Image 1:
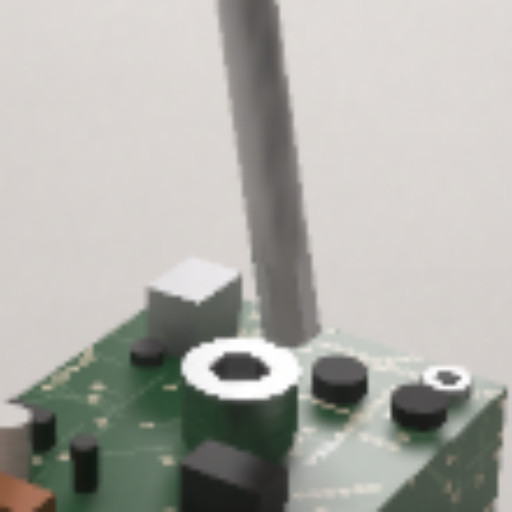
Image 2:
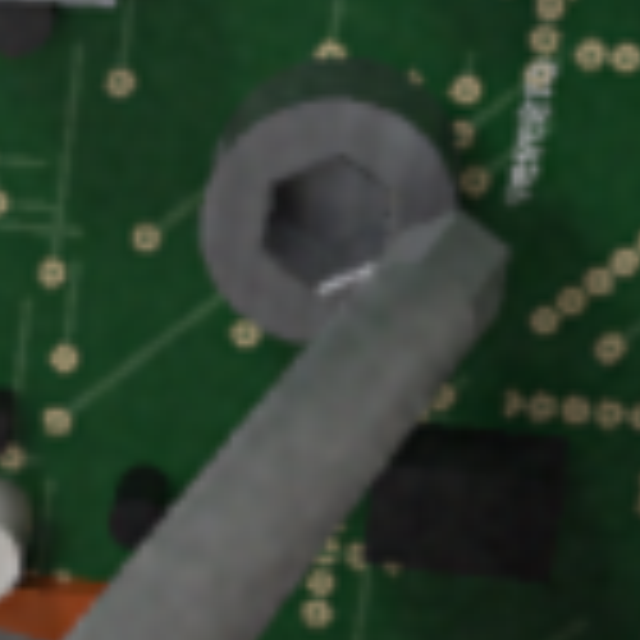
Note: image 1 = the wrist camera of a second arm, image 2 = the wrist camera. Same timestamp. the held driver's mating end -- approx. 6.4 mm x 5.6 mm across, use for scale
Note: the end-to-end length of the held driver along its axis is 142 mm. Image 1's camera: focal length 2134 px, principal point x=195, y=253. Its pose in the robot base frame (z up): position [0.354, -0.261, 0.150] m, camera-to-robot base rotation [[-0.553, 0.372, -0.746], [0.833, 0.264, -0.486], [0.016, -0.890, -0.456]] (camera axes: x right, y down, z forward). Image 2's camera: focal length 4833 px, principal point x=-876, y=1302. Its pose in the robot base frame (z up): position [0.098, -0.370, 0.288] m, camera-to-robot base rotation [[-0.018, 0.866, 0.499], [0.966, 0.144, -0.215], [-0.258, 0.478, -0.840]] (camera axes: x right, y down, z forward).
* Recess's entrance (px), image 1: x=240, y=367
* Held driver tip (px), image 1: x=292, y=338
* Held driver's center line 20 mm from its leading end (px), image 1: x=269, y=167
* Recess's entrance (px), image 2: x=328, y=223
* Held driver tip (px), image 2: x=451, y=268
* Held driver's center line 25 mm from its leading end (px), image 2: x=338, y=414
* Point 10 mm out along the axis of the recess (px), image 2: x=318, y=279
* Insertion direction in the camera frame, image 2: [0.26, -0.48, 0.84]
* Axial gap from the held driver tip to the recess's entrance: 6.0 mm
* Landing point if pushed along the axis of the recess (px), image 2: x=454, y=235
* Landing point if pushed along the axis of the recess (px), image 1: x=290, y=385
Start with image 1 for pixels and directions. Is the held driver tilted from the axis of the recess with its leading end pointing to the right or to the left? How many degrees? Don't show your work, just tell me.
9° right
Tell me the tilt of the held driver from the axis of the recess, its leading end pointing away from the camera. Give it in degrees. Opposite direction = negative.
-5
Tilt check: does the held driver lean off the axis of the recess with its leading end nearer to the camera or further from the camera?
Nearer
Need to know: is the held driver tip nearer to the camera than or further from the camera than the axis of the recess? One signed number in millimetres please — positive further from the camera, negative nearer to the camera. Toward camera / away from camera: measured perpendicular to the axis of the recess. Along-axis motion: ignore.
-3.4
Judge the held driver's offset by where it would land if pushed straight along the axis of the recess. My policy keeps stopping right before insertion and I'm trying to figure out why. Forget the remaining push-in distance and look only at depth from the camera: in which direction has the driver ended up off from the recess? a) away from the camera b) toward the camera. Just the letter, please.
b
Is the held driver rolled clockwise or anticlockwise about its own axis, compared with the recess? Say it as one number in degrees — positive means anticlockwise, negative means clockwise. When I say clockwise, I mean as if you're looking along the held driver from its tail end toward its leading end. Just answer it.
0
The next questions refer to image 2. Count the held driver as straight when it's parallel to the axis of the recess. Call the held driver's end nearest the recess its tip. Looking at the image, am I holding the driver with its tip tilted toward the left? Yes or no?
No
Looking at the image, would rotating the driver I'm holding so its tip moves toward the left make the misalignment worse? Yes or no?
No
